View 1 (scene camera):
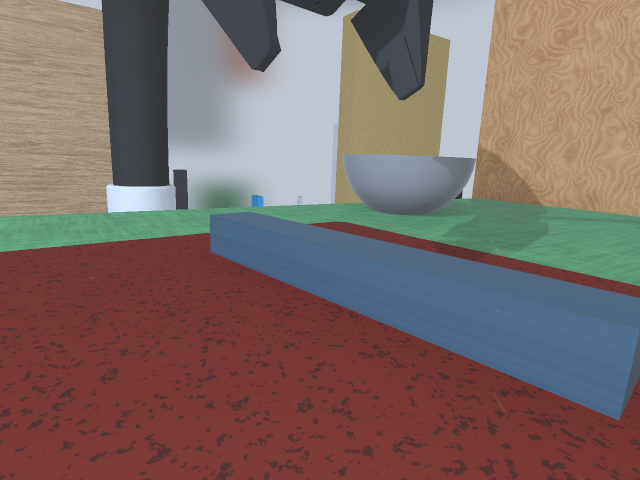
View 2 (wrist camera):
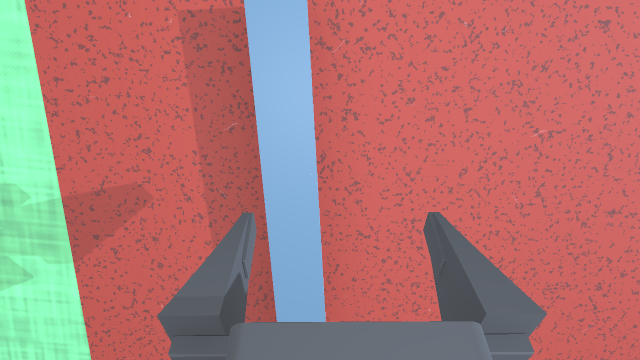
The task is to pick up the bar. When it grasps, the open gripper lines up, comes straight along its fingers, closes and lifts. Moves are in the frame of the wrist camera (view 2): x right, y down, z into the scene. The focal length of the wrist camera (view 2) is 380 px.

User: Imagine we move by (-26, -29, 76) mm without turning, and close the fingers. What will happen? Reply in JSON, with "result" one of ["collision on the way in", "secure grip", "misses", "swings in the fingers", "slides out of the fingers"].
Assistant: {"result": "secure grip"}
